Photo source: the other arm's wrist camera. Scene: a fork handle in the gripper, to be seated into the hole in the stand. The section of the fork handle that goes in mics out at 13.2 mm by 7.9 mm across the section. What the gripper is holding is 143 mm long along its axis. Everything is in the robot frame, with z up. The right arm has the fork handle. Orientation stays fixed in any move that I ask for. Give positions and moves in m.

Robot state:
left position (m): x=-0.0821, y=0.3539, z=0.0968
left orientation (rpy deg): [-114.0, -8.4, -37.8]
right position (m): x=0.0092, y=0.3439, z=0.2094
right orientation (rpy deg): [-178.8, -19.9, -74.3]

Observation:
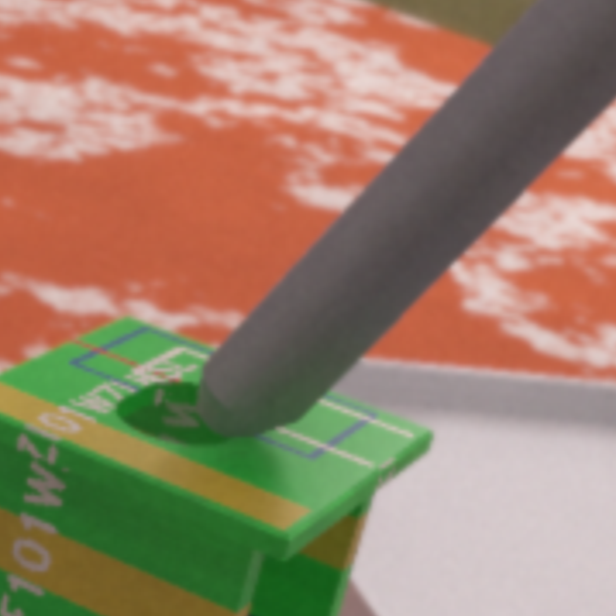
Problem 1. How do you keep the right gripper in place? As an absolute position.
x=0.0092, y=0.3439, z=0.2094
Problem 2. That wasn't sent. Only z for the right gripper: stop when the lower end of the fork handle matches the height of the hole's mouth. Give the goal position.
x=0.0092, y=0.3439, z=0.2079
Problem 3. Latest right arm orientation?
[-178.8, -19.9, -74.3]
